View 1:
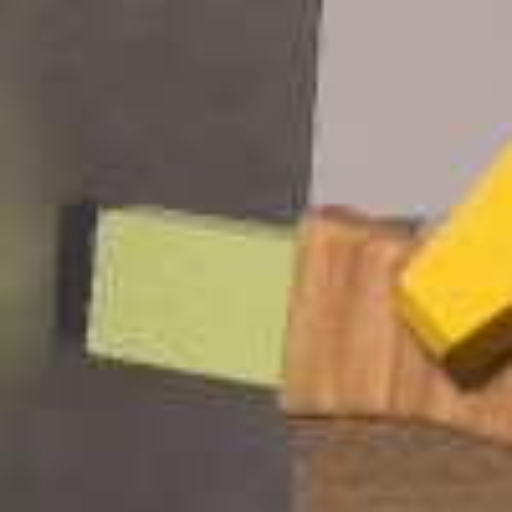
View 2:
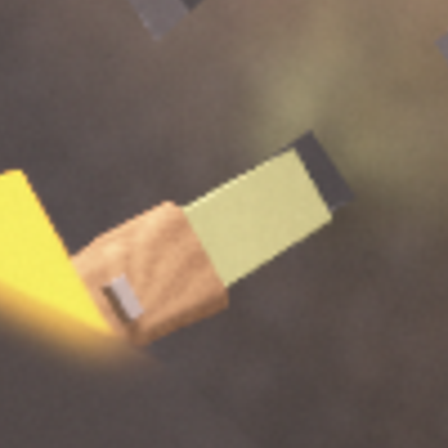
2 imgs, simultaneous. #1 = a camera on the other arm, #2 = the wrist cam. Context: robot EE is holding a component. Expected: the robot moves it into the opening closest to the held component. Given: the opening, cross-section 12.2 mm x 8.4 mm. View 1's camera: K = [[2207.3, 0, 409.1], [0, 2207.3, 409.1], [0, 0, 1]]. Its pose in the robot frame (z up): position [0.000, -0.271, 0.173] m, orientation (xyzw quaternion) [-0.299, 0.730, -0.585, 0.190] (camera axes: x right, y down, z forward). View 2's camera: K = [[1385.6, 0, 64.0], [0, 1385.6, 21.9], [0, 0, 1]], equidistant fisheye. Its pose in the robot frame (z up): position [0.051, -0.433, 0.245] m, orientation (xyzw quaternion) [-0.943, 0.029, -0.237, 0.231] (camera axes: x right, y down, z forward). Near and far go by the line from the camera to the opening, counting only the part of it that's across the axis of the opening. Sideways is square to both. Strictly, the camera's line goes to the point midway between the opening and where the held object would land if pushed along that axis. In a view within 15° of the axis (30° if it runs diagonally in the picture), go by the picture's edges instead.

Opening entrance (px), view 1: (76, 273)
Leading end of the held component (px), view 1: (112, 277)
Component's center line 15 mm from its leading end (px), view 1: (279, 305)
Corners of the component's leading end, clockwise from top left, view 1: (99, 213), (137, 208), (124, 338), (86, 348)
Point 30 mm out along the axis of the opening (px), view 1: (421, 315)
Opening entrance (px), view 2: (299, 185)
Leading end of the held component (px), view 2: (280, 198)
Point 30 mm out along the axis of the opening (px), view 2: (99, 325)
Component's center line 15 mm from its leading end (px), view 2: (177, 260)
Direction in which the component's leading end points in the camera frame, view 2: [0.76, -0.33, 0.57]
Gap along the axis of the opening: 3 mm
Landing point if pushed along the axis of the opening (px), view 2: (299, 185)
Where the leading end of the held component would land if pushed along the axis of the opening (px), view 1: (76, 272)
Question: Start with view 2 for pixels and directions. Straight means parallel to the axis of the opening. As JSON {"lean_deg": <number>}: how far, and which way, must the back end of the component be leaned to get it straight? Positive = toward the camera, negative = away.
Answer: {"lean_deg": 1.8}
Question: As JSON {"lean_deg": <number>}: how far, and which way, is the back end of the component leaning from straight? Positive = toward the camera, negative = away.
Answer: {"lean_deg": -1.8}
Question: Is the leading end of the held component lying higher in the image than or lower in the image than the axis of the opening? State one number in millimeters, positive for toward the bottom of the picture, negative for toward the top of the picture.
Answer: 0
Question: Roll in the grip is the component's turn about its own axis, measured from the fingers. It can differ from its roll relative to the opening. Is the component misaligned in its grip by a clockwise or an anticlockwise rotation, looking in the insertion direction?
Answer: Anticlockwise
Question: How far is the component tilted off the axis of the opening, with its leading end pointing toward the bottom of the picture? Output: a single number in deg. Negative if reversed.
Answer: 3.3
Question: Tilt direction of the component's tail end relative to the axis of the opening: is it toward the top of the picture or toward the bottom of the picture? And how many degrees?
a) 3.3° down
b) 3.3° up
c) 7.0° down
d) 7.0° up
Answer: b
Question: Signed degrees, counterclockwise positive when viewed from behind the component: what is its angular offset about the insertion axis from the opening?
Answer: -4.2
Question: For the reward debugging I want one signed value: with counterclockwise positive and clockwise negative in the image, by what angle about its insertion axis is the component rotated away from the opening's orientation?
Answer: -4.2°
